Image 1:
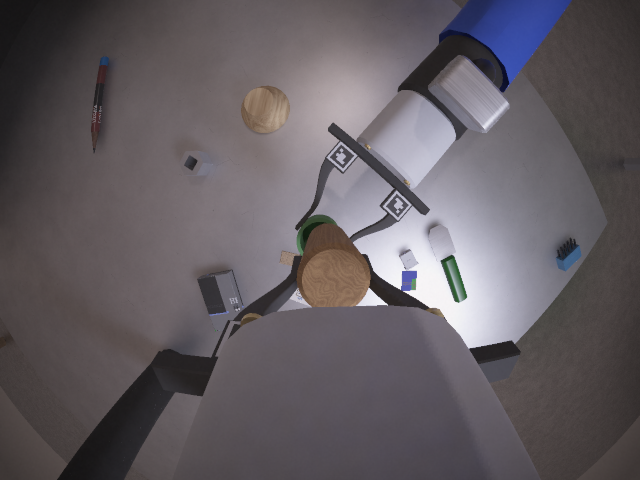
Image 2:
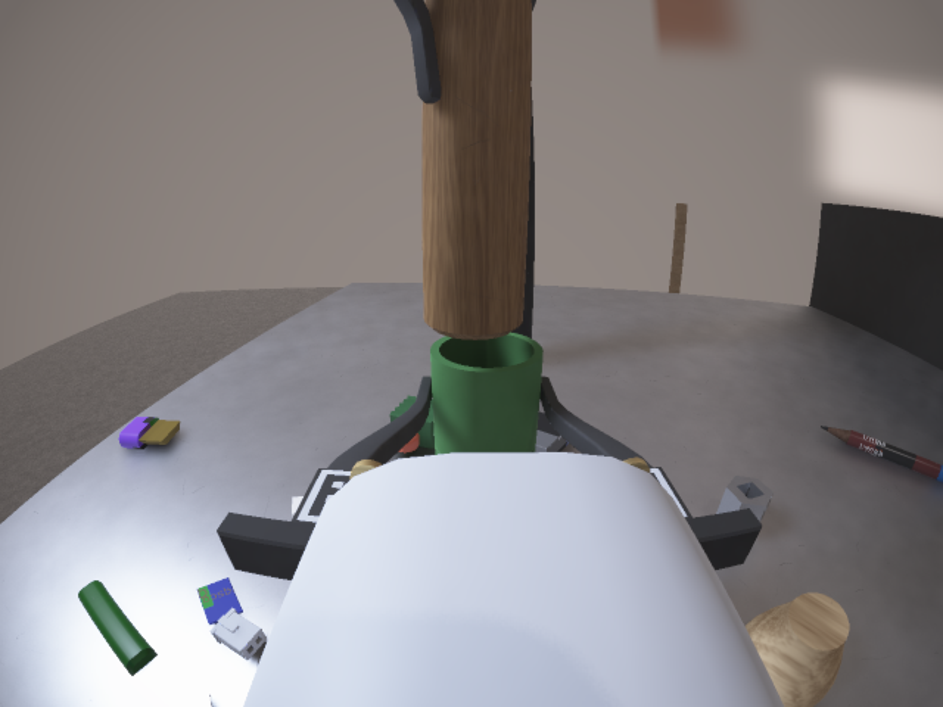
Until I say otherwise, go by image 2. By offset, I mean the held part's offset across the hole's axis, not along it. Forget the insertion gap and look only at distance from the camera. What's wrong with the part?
Too close to the camera.
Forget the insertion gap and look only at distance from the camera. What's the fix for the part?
Move it away from the camera.
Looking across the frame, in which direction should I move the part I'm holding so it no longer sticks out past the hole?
To the right.
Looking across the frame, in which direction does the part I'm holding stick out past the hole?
To the left.
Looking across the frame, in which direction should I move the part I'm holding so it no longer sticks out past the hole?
To the right.
